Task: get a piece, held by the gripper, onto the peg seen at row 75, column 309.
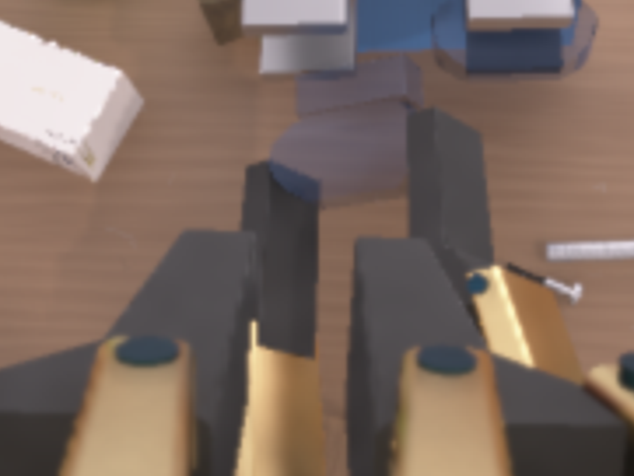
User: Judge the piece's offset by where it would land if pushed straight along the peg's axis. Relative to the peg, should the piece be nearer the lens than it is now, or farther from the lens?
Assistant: Farther
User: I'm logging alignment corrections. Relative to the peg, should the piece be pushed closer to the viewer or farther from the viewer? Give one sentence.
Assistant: It should be pushed farther from the viewer.
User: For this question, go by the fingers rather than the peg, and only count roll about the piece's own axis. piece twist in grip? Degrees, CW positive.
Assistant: +11.4°
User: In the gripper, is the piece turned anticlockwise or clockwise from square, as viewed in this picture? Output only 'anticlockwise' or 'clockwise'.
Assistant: clockwise
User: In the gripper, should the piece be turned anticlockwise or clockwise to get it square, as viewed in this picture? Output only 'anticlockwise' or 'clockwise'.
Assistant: anticlockwise
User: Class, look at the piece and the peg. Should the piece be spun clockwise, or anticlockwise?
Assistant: clockwise
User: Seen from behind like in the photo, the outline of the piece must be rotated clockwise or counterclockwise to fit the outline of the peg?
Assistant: clockwise
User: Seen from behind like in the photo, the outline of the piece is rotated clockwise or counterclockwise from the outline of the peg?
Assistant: counterclockwise
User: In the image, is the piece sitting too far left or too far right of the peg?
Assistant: Right
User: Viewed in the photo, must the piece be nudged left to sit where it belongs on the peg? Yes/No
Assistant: Yes
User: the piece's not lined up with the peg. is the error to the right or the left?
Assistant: to the right
